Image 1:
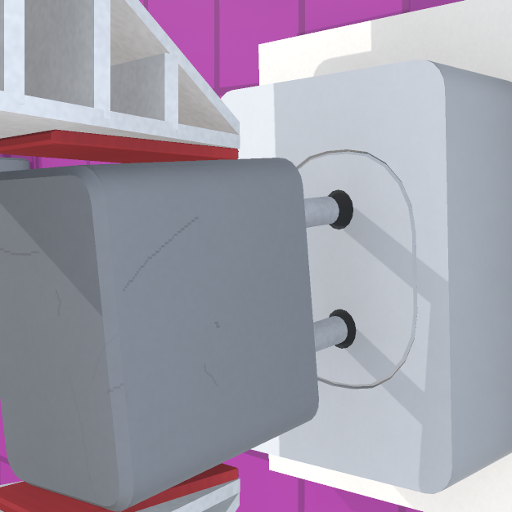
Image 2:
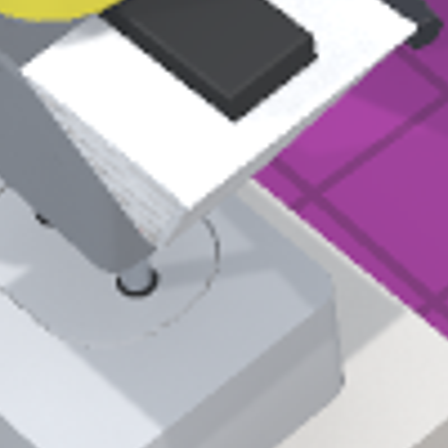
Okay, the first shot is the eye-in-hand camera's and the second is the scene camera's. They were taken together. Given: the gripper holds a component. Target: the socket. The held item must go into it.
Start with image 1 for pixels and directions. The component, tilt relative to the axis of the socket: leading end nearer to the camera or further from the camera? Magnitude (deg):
3° further
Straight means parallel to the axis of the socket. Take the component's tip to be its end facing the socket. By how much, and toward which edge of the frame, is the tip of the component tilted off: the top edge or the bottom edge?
5° toward the top edge
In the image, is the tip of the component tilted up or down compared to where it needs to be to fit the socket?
up
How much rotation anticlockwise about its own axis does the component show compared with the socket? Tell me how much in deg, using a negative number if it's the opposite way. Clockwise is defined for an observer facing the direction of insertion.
0
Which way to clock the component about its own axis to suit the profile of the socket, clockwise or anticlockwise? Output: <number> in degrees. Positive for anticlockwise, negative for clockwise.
0
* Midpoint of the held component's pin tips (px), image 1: [334, 269]
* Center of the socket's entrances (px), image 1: [339, 269]
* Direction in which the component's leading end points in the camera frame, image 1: [0.54, -0.11, 0.84]
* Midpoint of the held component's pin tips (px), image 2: [94, 242]
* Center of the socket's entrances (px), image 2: [96, 245]
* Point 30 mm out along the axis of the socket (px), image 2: [72, 120]
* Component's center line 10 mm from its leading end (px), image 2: [93, 202]
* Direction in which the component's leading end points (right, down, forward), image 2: [-0.08, 0.67, 0.73]
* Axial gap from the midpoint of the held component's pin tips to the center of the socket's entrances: 1.0 mm
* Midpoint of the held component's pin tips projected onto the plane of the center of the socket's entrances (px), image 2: [95, 246]
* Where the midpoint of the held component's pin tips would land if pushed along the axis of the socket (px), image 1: [338, 269]
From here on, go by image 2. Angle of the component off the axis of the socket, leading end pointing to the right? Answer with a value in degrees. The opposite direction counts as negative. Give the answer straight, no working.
-5
